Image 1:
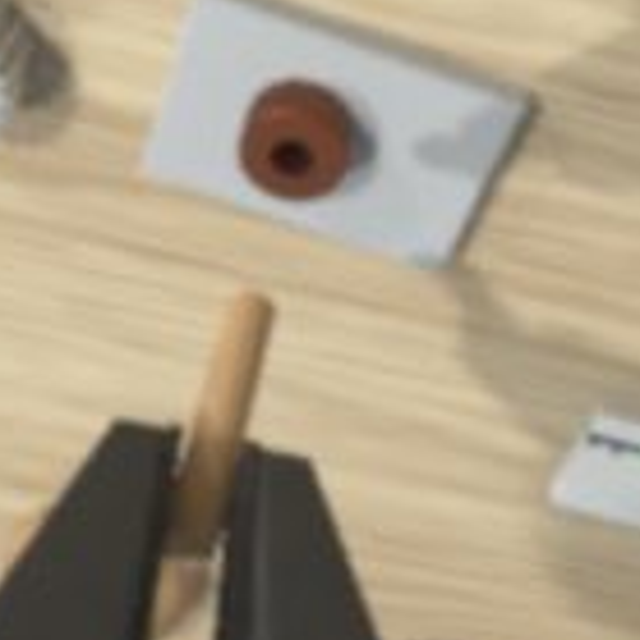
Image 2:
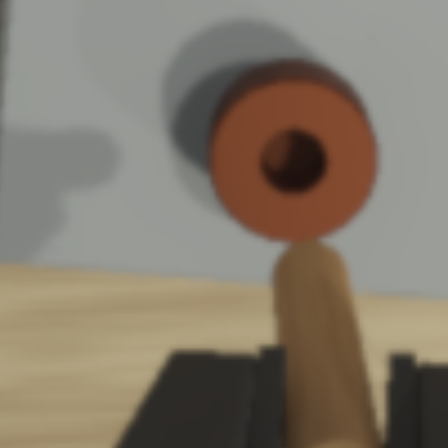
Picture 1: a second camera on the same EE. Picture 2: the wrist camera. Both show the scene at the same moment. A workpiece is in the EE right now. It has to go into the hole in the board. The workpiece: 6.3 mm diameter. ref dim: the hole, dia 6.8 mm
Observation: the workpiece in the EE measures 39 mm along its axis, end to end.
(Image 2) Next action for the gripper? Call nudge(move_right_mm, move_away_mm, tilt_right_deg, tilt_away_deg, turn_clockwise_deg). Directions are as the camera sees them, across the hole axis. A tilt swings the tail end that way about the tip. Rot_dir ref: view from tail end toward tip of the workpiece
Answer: nudge(0.0, -0.1, 0, 0, 0)
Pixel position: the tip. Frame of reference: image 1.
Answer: x=251, y=309
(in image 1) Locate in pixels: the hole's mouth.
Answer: x=292, y=158
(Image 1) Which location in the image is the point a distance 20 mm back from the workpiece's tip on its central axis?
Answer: x=221, y=420
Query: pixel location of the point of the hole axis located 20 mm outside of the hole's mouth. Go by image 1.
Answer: x=269, y=241
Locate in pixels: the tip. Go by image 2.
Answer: x=310, y=277
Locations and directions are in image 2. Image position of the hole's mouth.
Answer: x=293, y=162
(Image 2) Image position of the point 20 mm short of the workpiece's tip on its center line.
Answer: x=323, y=371
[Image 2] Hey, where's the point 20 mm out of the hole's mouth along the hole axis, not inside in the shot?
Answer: x=302, y=223
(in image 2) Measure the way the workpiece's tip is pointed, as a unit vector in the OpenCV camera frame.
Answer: [-0.03, -0.13, 0.99]
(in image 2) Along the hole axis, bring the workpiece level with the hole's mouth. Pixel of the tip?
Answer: x=293, y=163
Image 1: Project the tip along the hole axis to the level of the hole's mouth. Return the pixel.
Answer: x=292, y=158
